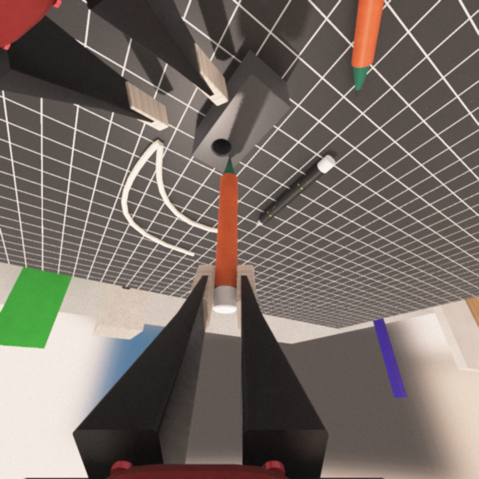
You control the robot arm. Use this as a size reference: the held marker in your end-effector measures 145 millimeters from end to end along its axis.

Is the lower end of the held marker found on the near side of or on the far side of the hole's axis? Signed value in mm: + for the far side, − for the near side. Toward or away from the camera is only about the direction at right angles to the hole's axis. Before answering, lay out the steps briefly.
Leading end at (229, 158), hole at (221, 148)
Gap along the axis ≈ 0.1 mm
Pushed straight in, it lands at (229, 158)
Its miss has a component of 10.1 px to the far side
Scale that way ≈ 0.88 px/mm
Offset = 10.1 / 0.88 = 11.5 mm
Answer: 11.5
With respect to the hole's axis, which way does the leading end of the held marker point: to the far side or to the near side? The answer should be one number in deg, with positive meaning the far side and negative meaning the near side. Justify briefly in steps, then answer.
Leading end at (229, 158)
50 mm back along its center line: (228, 198)
If it were straight, that would be at (228, 198)
The difference has a component of 0.0 px to the near side
At about 0.79 px/mm, that's 0.0 / 0.79 = 0.0 mm
Its back end leans asin(0.0 / 50) = 0° that way
Answer: 0
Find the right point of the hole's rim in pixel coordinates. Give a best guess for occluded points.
(231, 148)
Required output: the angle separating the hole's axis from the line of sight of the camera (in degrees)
38°
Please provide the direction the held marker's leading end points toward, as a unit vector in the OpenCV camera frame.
[0.00, -0.85, 0.53]
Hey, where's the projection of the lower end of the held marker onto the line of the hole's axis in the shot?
(221, 148)
